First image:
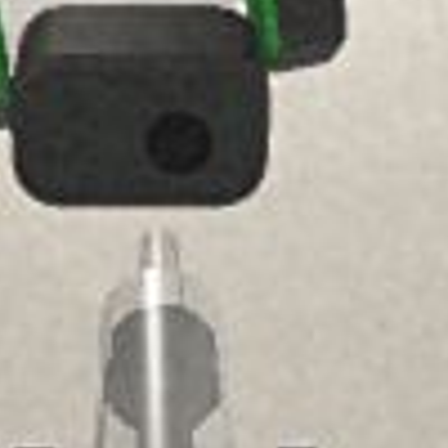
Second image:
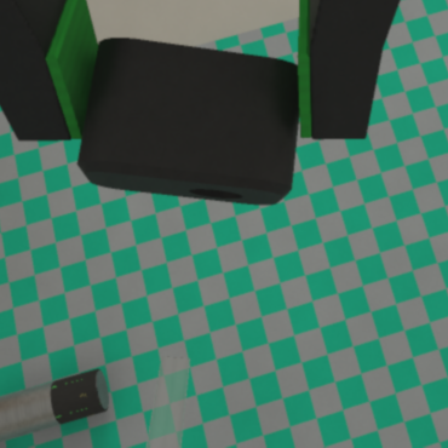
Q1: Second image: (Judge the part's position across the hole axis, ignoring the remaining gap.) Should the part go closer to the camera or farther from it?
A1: Closer

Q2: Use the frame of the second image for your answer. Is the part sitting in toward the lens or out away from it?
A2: out

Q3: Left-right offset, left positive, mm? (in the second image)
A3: 3.1 mm

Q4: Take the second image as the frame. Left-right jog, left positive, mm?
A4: -3.1 mm

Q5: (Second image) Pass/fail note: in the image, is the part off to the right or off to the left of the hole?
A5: Off to the left

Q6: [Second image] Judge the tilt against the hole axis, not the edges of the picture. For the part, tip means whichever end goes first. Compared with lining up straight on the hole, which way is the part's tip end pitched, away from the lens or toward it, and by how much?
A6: Away from the lens, 3°

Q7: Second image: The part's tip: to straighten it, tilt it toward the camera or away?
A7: Toward, by 3°.

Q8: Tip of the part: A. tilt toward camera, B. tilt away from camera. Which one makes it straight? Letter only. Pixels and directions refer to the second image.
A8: A
